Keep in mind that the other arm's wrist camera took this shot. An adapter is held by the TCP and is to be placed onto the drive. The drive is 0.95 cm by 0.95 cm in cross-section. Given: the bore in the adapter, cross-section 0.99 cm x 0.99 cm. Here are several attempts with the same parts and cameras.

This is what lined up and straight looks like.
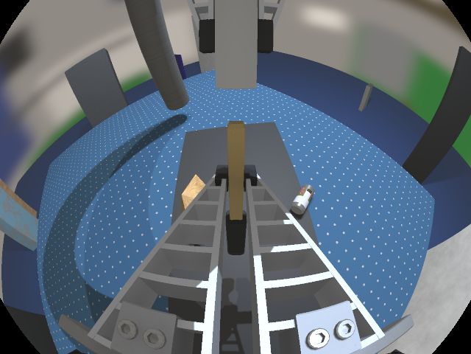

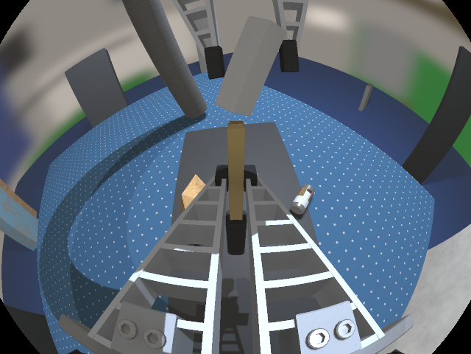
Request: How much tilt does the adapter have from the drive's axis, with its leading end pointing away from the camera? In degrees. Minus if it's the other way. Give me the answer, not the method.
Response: 0.8
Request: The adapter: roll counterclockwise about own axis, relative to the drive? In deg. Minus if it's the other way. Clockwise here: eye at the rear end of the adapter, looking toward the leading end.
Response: 2.5
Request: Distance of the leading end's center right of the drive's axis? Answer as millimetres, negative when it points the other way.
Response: -1.8

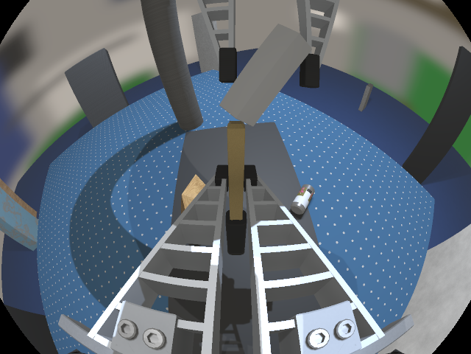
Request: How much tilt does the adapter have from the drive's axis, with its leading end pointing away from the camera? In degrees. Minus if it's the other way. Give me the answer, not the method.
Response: -0.4
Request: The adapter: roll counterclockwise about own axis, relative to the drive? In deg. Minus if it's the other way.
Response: -3.5
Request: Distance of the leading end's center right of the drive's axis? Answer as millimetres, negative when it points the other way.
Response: 0.3
